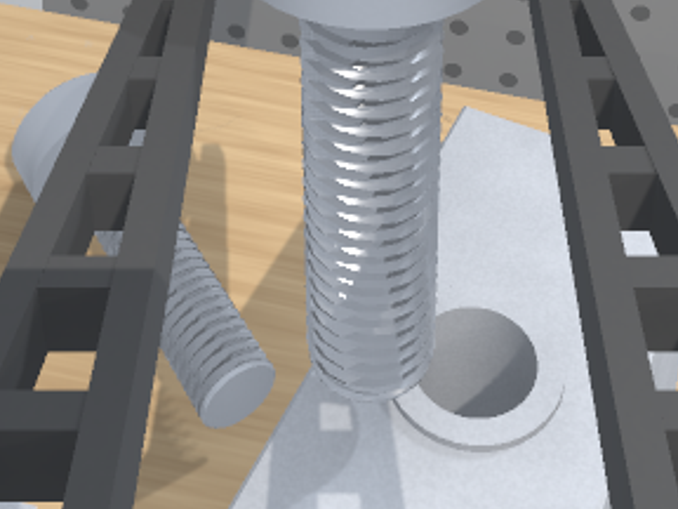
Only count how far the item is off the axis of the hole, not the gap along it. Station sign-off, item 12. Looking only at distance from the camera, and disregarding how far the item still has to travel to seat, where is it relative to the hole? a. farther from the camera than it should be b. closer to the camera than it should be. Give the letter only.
b

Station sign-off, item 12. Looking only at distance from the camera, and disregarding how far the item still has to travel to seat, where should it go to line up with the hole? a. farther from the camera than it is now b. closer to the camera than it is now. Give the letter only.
a

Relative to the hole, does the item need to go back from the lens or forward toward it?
Back from the lens, 5 mm.

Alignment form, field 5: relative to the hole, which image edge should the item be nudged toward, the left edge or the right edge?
Right edge

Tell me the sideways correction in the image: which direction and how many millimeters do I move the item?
Right, 16 mm

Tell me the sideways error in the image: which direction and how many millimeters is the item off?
Left, 16 mm
